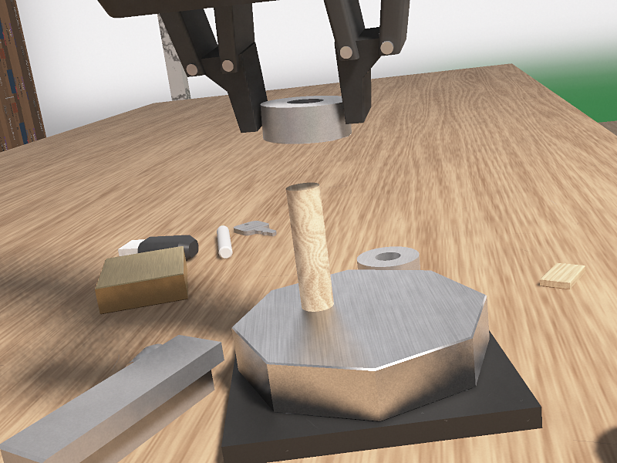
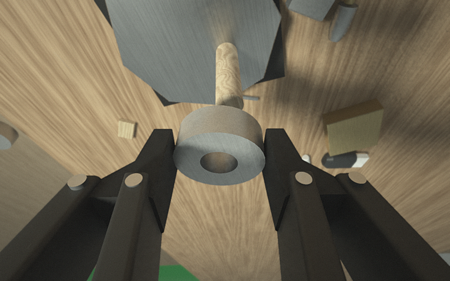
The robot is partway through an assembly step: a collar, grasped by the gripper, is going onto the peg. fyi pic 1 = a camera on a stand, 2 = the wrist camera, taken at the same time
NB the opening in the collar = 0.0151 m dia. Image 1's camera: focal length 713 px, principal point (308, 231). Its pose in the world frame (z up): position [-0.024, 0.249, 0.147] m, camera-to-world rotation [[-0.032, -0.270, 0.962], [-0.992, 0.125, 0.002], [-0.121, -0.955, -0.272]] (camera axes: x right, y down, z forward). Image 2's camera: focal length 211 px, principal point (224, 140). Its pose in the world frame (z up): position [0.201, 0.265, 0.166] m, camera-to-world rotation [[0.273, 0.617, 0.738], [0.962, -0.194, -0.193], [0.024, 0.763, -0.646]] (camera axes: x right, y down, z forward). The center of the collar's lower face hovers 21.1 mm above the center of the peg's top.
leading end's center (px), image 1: (307, 135)
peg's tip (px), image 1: (302, 186)
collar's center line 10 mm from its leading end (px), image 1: (305, 111)
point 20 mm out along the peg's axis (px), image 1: (296, 139)
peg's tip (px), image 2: (229, 105)
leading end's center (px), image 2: (220, 136)
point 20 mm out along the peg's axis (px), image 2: (231, 135)
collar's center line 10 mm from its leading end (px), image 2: (219, 155)
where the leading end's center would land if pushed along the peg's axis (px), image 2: (220, 105)
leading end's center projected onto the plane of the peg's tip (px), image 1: (313, 186)

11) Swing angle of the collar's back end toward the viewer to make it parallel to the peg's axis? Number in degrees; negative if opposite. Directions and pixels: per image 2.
0

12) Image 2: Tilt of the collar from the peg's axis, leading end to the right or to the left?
right

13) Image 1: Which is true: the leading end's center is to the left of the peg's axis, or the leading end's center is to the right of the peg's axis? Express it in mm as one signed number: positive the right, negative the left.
5

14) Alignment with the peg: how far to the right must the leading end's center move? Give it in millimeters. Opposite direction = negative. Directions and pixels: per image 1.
-5
